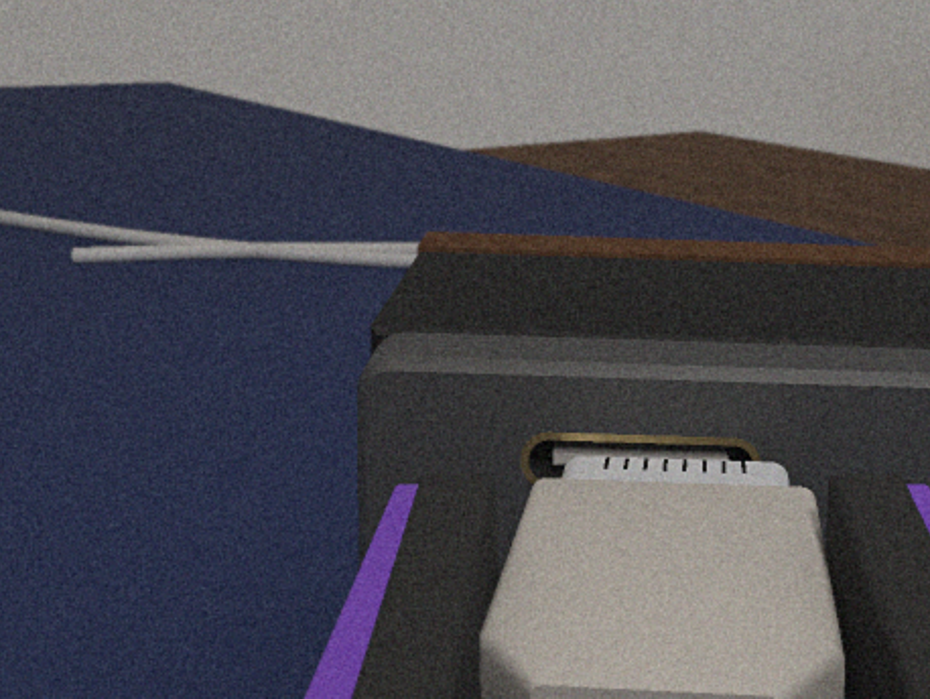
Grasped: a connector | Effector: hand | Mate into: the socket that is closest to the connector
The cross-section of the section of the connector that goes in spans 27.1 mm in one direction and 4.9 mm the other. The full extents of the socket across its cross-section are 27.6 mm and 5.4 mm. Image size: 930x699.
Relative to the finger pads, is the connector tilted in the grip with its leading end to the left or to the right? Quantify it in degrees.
5 degrees right
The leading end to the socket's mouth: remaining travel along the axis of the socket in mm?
3 mm
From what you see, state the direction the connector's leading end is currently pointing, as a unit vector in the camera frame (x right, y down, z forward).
[0.09, -0.19, 0.98]
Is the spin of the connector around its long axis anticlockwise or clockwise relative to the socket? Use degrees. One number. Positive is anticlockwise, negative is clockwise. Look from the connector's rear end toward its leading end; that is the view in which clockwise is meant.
2
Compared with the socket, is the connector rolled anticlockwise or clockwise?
Anticlockwise
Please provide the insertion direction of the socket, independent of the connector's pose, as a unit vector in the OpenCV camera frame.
[0.00, -0.19, 0.98]
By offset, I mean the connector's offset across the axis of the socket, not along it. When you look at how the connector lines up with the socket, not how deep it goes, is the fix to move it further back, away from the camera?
No
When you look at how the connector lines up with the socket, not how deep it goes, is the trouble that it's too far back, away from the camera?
Yes
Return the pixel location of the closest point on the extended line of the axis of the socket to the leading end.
(641, 473)
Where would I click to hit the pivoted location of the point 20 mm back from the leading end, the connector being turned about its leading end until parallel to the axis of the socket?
(685, 553)
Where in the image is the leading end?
(675, 477)
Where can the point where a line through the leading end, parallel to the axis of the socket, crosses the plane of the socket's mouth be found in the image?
(674, 467)
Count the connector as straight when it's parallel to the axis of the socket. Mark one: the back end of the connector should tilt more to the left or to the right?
right
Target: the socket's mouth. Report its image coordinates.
(640, 463)
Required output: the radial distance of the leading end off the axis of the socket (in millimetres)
4
